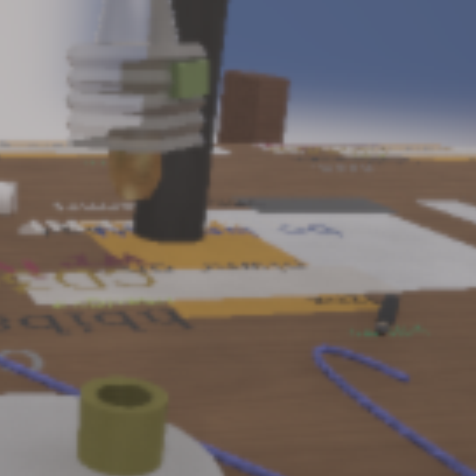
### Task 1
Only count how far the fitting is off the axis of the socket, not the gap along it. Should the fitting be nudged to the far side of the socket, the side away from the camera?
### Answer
No

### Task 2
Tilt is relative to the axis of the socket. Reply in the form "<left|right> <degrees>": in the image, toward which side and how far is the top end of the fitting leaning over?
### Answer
left 3

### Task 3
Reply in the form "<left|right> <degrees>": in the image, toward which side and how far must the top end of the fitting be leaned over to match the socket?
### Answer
right 3
